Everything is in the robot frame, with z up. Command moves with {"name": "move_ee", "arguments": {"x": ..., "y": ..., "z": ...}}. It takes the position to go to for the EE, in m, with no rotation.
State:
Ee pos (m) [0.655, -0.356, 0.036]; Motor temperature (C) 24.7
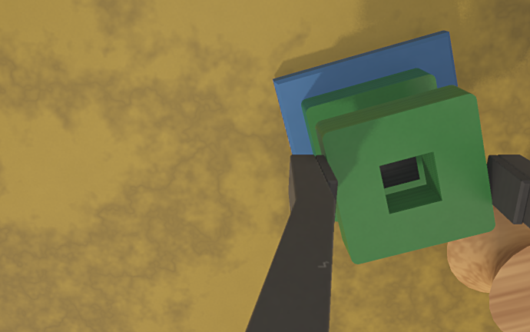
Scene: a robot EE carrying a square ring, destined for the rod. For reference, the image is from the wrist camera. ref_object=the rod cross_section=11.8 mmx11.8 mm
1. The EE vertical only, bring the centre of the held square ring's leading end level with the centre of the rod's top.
{"name": "move_ee", "arguments": {"x": 0.655, "y": -0.356, "z": 0.033}}
